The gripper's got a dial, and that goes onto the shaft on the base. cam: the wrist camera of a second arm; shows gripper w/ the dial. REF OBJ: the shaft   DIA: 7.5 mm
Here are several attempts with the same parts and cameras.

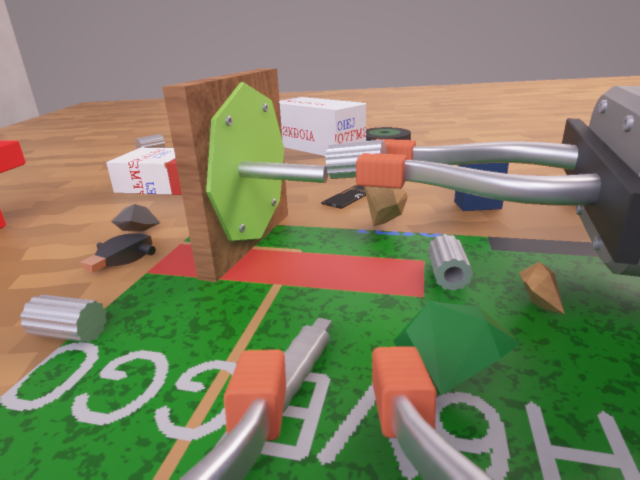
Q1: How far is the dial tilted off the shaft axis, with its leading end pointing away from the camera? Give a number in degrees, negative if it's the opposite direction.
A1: 2
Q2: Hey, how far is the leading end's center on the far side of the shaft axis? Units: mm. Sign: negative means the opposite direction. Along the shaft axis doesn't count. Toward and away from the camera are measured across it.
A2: 4
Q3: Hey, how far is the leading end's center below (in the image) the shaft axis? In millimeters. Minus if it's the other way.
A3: -6
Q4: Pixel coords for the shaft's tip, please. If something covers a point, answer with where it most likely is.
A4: [325, 174]
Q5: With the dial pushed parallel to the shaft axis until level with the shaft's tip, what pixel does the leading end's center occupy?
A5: [328, 161]

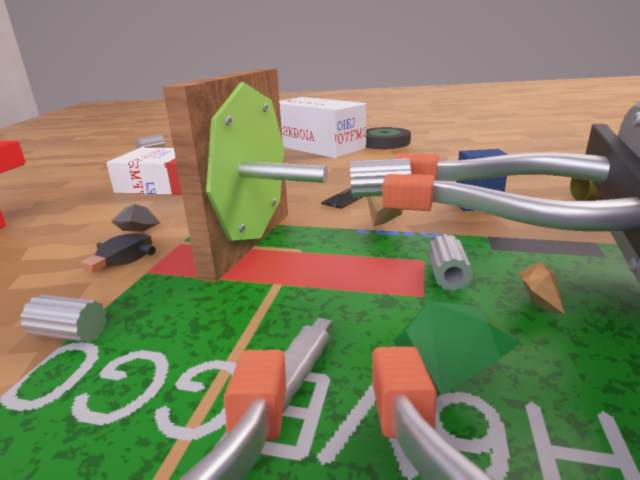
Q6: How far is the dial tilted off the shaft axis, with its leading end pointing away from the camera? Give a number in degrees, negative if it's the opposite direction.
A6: -14
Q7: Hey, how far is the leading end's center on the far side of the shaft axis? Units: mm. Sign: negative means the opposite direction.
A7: -5
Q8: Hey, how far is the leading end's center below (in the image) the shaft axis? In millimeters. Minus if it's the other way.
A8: 1
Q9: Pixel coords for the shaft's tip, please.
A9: [325, 174]
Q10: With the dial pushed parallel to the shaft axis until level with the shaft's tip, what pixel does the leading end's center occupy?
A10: [321, 177]

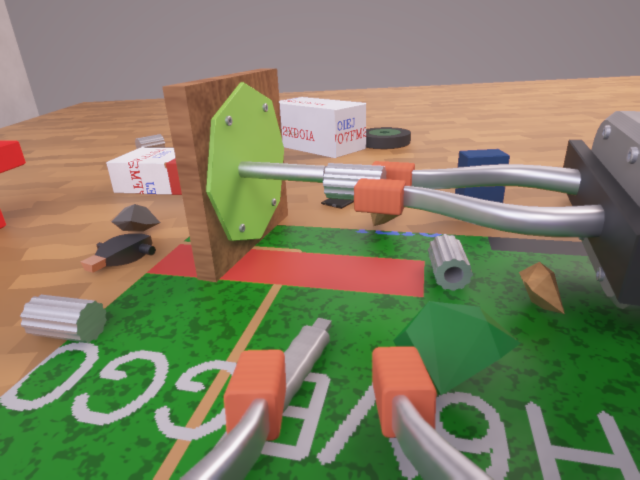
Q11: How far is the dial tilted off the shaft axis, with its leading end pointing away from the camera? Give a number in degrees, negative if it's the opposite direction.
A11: 0
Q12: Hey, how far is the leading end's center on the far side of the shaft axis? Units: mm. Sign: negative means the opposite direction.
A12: -2
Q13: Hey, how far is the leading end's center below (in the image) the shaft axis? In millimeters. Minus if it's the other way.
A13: 2
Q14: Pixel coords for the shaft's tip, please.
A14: [325, 174]
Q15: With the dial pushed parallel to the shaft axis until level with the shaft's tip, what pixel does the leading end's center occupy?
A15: [323, 180]

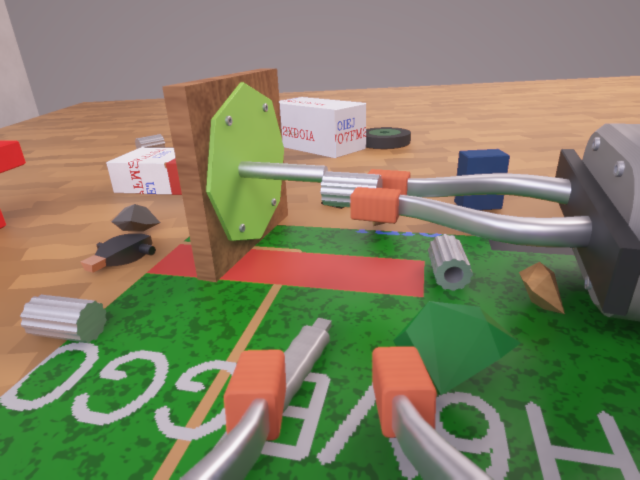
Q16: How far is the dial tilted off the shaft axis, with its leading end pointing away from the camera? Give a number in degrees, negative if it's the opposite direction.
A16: 0
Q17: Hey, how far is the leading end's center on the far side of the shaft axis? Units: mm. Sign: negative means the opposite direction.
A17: 2
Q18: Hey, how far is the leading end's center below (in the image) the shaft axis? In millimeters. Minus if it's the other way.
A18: 6
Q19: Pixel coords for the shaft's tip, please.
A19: [325, 174]
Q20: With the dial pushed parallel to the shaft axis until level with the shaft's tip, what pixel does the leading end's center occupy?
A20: [325, 188]

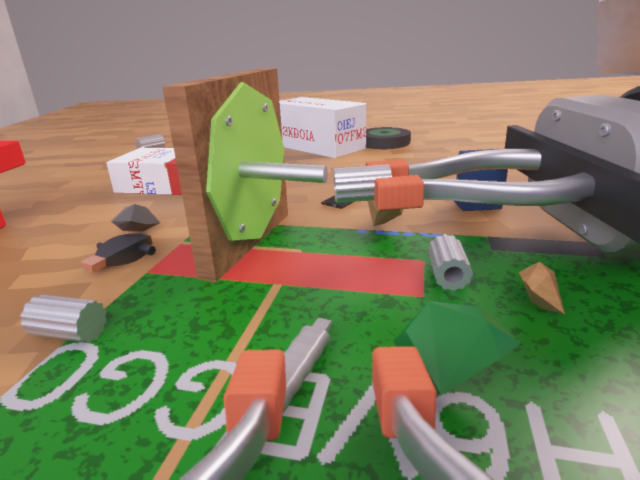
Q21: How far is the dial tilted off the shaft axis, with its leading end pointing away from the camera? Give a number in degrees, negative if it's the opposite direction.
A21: -20
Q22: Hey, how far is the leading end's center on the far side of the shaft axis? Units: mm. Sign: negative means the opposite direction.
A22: 0
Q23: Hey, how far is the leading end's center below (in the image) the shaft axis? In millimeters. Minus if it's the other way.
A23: 5
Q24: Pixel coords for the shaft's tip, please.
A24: [325, 174]
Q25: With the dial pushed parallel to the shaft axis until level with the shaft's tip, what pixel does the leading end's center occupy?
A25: [324, 185]

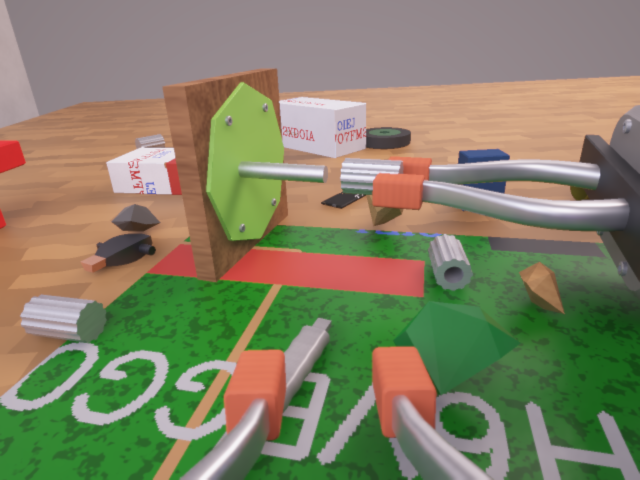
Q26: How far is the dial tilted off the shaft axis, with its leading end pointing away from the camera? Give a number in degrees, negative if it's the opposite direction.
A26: 0
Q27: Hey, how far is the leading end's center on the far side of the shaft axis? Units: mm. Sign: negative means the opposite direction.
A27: 0
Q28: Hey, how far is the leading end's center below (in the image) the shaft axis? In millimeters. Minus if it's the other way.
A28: 0
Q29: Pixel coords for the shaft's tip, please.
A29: [325, 174]
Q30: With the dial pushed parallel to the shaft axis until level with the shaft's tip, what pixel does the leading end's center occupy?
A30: [325, 174]

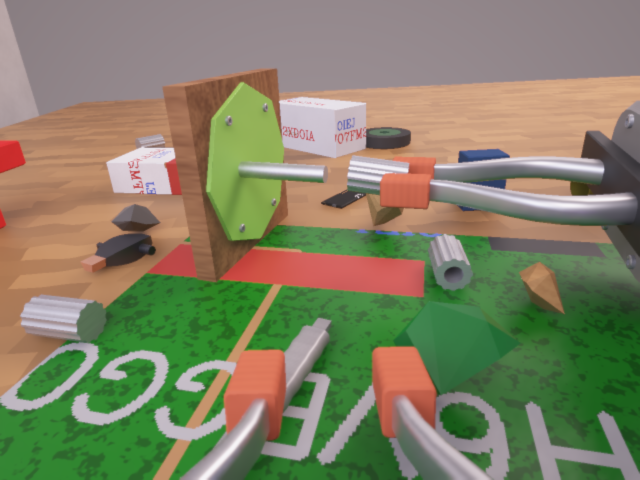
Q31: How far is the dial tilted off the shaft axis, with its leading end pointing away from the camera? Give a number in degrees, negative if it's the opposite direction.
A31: -7
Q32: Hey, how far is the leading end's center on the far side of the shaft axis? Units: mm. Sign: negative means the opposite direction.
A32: -1
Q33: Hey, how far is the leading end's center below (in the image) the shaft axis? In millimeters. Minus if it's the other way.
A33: -1
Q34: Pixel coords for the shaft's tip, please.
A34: [325, 174]
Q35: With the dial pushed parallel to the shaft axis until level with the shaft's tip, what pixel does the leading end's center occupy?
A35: [324, 171]

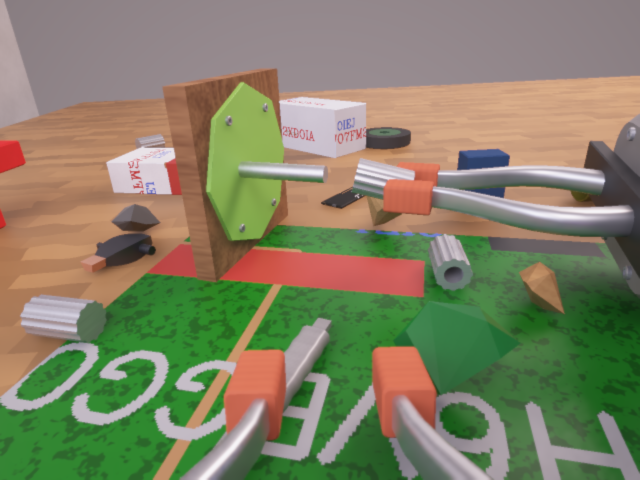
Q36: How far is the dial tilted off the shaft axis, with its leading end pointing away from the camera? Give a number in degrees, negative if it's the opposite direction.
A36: -14
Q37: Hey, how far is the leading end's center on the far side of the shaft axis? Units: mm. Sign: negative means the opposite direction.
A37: 1
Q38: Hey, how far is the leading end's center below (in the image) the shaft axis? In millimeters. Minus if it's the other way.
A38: 0
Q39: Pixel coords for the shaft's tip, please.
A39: [325, 174]
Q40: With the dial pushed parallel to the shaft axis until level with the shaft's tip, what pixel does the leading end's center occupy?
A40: [326, 173]
